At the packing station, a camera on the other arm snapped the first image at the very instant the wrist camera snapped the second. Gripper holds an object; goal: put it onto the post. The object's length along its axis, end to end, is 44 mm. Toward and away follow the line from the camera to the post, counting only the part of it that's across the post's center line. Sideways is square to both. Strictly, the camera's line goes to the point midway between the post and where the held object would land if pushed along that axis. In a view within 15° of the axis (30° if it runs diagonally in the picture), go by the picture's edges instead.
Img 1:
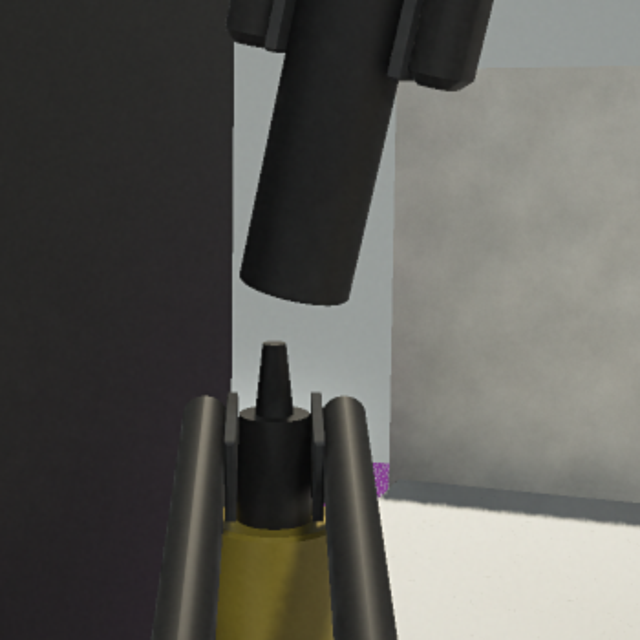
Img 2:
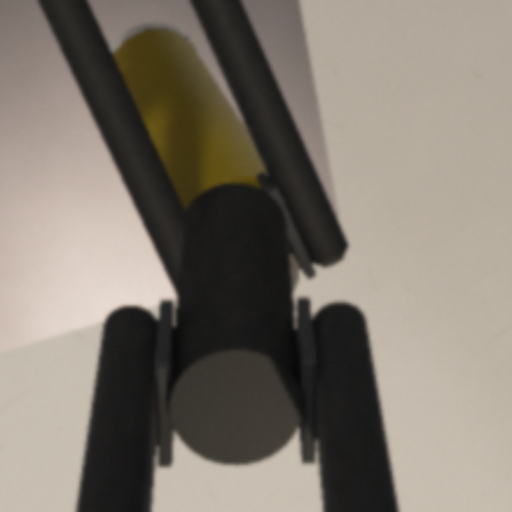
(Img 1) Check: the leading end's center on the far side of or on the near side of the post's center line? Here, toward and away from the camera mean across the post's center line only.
Near side

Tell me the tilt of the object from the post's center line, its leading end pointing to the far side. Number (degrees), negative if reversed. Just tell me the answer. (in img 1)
5

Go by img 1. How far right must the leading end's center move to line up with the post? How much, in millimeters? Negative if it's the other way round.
-3

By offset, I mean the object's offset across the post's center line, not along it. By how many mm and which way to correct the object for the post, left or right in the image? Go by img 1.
3 mm left

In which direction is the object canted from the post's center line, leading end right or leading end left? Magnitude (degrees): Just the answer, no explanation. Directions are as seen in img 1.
Left, 12 degrees

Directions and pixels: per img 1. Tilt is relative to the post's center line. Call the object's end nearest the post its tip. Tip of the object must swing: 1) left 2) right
2

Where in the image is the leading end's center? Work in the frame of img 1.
(293, 288)

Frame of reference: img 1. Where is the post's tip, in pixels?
(274, 343)

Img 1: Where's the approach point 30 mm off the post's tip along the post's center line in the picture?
(274, 130)

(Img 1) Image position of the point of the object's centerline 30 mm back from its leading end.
(346, 48)

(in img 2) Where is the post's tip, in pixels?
(284, 309)

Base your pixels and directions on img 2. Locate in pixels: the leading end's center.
(234, 231)

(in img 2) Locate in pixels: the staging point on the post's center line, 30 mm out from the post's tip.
(346, 421)

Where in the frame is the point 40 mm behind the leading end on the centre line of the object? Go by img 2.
(236, 390)

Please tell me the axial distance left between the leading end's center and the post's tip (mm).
11 mm

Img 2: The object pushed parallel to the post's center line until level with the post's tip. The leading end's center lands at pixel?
(215, 197)

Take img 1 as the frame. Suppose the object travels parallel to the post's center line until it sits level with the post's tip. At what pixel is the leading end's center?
(293, 374)

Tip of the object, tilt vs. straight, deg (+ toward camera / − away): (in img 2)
-6°

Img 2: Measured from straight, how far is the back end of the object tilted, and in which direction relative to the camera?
6°, toward the camera
